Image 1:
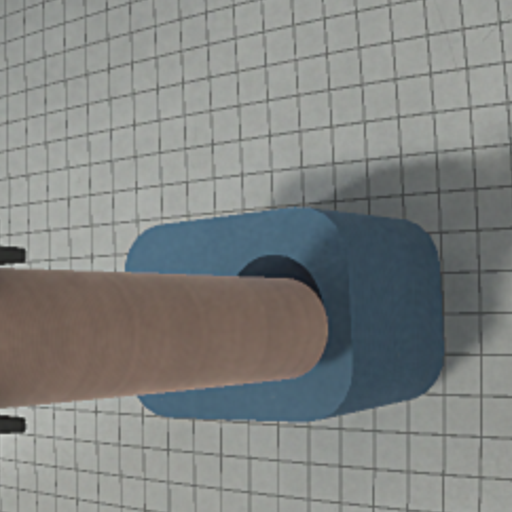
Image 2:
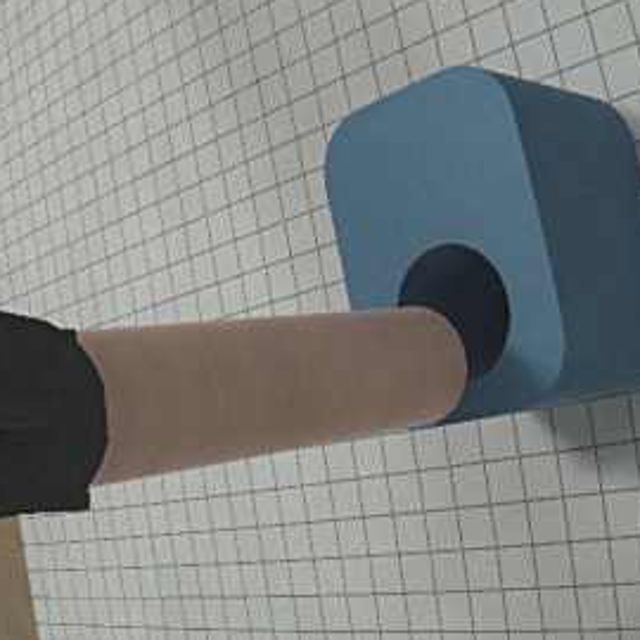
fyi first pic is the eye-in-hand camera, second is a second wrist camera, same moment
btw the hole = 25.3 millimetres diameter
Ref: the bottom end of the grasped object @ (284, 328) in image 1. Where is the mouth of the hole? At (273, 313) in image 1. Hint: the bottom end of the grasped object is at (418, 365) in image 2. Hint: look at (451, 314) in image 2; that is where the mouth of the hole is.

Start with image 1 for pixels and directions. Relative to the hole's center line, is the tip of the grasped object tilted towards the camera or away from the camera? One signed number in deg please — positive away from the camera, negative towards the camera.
+1
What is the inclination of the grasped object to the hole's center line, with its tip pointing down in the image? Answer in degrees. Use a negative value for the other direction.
+1
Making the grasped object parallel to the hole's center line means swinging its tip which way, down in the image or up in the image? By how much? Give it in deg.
up, 1°
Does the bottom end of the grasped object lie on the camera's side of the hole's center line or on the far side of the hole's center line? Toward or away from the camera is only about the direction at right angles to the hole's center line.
camera's side
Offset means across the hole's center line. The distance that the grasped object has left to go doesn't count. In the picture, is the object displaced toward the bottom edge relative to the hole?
Yes
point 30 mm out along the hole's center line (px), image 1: (184, 317)
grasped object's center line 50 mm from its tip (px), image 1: (117, 334)
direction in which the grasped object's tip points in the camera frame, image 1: [0.70, -0.01, 0.72]
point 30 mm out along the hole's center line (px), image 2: (339, 320)
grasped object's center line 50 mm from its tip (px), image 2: (205, 393)
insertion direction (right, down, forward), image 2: [0.79, -0.09, 0.61]
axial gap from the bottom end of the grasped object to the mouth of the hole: 8.3 mm
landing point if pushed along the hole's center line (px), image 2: (446, 362)
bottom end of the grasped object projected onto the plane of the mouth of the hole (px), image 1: (305, 327)
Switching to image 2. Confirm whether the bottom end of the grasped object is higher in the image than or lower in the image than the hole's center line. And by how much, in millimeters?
lower, 8.5 mm
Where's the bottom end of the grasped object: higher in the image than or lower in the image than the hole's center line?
lower
